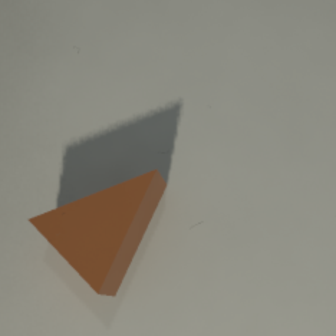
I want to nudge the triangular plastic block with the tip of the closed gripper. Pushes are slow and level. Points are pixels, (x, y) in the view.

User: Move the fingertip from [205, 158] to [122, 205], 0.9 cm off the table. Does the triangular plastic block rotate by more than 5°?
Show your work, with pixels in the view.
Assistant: In the view, it goes mostly left.
The center of mass is at [103, 232].
The push's line passes above the center of mass.
Pushing left, above the center of mass, turns it counterclockwise.
Answer: Yes
